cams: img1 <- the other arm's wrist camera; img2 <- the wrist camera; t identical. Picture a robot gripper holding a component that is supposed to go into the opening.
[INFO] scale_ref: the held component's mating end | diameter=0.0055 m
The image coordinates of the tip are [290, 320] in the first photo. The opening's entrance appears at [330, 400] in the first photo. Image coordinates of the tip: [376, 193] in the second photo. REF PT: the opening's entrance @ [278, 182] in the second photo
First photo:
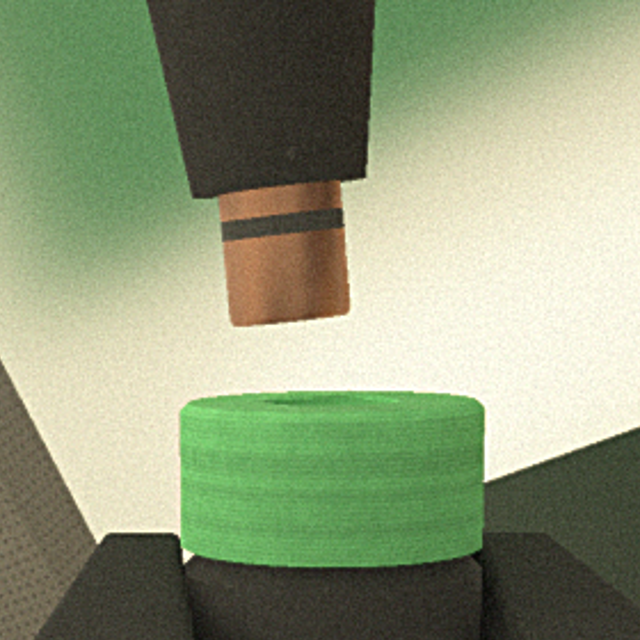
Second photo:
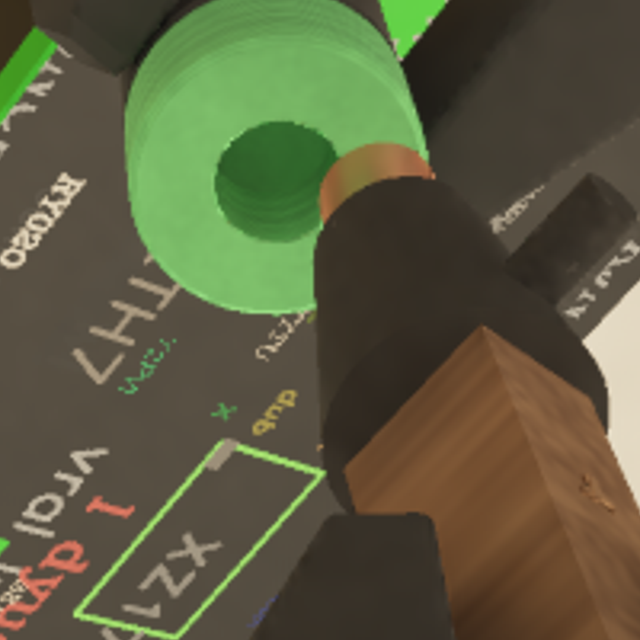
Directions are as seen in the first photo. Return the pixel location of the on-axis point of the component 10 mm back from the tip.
[270, 93]
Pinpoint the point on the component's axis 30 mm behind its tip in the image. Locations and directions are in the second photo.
[517, 571]
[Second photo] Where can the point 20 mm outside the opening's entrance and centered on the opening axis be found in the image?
[318, 378]
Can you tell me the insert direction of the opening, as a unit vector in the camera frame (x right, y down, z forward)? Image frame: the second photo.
[-0.01, -0.57, 0.82]
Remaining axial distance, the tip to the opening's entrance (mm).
4 mm
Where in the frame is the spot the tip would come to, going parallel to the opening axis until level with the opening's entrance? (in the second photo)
[366, 159]
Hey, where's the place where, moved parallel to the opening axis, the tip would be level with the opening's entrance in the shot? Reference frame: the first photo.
[290, 407]
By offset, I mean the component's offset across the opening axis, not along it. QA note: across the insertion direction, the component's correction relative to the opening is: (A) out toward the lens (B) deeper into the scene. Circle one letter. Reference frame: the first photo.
B
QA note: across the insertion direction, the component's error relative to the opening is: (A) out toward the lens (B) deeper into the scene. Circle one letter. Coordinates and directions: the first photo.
A
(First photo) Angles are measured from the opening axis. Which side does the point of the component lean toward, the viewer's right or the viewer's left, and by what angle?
The viewer's right, 5°
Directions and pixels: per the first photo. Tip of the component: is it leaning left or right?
Right.
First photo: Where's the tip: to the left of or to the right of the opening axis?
left
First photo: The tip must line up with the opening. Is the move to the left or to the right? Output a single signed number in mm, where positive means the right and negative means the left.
2
